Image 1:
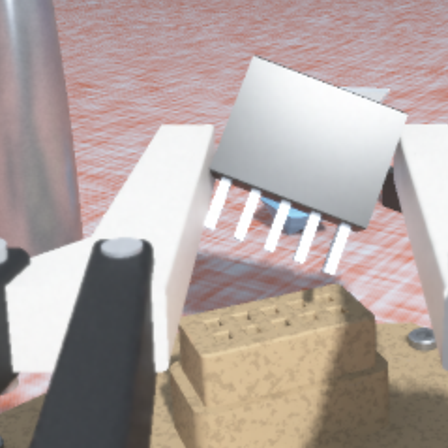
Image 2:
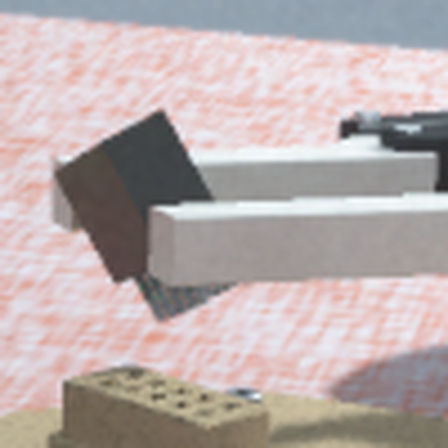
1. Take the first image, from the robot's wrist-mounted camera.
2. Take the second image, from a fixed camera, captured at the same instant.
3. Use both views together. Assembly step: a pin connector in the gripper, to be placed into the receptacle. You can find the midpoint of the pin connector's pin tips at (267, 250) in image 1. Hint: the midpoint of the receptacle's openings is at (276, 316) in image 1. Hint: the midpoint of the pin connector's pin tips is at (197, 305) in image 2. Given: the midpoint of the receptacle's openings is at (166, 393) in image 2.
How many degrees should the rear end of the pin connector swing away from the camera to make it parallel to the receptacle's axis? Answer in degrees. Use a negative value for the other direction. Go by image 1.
-25
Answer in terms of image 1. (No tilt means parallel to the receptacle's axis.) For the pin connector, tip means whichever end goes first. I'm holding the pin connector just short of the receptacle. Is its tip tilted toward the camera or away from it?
Toward the camera.
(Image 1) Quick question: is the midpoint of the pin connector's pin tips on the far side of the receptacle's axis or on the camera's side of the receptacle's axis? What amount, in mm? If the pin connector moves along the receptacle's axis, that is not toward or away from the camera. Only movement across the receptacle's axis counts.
Camera's side, 4.2 mm
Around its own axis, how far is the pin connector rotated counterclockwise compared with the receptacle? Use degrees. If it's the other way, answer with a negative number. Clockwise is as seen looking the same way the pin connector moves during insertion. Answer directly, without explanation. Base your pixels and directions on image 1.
-23
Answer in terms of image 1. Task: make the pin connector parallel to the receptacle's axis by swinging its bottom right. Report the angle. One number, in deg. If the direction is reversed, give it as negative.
+24
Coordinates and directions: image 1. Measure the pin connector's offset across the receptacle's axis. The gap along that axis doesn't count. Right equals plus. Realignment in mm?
0.8 mm
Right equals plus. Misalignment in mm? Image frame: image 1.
-0.8 mm
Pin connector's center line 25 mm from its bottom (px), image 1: (321, 106)
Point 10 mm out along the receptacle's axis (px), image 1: (273, 261)
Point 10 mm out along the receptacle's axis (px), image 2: (169, 329)
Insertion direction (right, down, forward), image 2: [-0.07, 0.94, 0.32]
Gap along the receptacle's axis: 13.7 mm
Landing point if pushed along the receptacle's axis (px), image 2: (193, 392)
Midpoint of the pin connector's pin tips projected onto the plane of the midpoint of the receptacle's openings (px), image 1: (272, 328)
